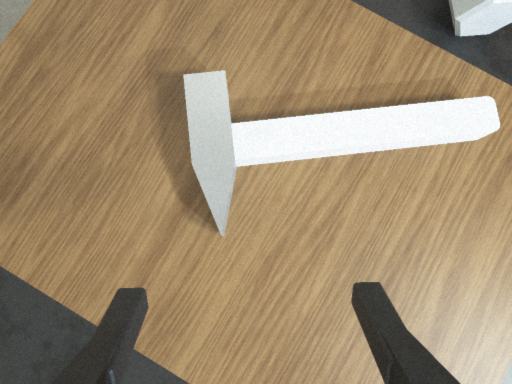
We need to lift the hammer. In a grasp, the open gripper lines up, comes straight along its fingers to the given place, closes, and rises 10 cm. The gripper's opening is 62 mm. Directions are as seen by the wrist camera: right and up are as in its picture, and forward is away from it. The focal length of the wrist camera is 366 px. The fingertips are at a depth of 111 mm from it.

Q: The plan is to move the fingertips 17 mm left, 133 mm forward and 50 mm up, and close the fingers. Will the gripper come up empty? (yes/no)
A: no

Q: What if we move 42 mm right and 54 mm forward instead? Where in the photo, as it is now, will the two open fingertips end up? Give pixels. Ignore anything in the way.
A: (276, 263) and (413, 260)

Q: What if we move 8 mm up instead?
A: (147, 271) and (351, 266)

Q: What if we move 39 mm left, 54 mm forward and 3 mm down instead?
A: (97, 269) and (235, 265)

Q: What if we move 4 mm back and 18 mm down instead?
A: (143, 365) and (355, 359)

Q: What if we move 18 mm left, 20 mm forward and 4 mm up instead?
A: (114, 271) and (287, 267)

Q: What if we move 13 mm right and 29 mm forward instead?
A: (204, 276) and (365, 272)
